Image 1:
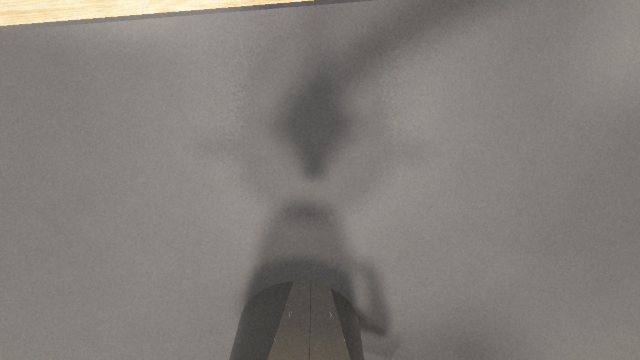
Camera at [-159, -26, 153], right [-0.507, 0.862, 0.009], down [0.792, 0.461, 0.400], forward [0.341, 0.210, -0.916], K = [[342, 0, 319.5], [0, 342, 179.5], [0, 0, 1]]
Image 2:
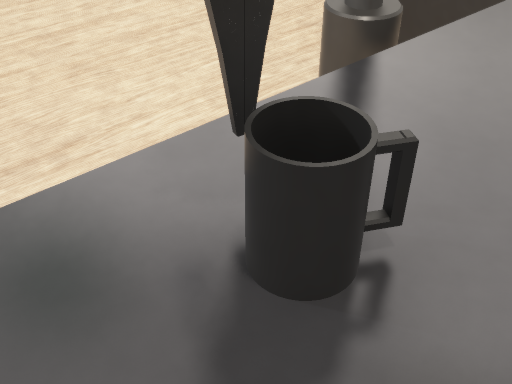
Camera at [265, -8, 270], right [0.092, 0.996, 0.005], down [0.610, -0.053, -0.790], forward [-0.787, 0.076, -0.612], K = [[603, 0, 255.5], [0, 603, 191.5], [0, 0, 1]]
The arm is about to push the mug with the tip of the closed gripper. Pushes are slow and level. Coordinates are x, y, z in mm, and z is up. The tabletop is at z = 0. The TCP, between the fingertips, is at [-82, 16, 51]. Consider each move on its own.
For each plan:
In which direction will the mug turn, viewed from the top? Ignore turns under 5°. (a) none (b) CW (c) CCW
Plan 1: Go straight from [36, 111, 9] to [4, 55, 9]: b
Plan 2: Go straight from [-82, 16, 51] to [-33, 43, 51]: a
